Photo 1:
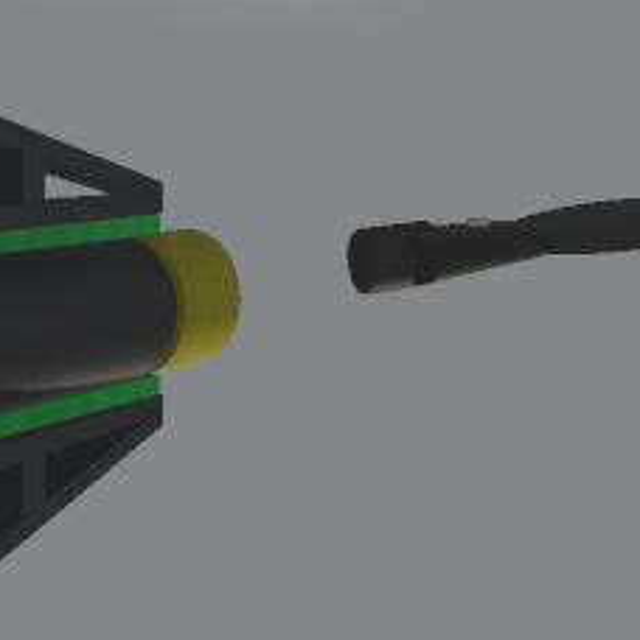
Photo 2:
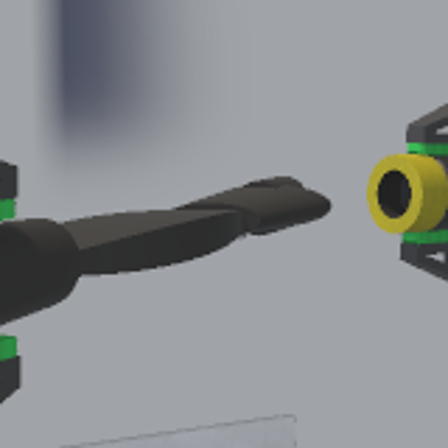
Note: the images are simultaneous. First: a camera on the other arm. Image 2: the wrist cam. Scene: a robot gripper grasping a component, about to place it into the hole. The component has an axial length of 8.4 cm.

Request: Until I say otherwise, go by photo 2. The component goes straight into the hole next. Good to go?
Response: Not yet. Swing the component's rear end 5 deg toward the top of the picture and 26 deg to the far side, pivoting on its tip. Shift the component 1 mm to the far side. Then slide it straight in.
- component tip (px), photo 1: [360, 262]
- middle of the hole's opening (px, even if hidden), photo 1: [189, 295]
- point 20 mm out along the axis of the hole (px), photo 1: [342, 267]
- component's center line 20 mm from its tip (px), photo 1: [517, 239]
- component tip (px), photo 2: [285, 201]
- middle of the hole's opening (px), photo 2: [394, 194]
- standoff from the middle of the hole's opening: 22 mm
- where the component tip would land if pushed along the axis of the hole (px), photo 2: [397, 196]
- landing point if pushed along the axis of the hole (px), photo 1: [195, 291]
